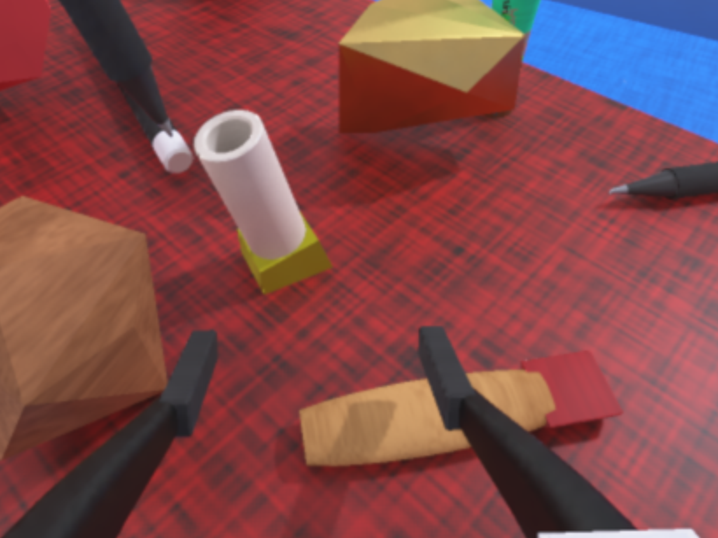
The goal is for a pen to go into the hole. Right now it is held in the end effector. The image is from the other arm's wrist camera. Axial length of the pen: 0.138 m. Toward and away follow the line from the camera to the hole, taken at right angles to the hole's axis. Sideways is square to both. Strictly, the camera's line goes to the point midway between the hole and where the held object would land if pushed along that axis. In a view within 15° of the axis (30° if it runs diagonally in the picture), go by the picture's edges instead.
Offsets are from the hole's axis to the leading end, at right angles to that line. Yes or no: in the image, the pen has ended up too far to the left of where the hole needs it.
Yes
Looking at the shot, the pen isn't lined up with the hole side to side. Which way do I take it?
Right
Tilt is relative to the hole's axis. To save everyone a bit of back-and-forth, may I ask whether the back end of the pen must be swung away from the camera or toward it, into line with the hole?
Toward
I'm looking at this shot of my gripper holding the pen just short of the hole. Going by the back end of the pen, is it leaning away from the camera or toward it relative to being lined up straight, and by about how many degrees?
Away from the camera, 4°
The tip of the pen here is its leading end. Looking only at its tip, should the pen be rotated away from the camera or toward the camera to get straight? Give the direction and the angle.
Away from the camera, 4°
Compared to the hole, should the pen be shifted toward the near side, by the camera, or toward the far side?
Toward the near side, 8.5 mm.
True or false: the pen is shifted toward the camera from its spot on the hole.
False
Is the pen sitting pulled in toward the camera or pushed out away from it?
Pushed out away from the camera, 8.5 mm.
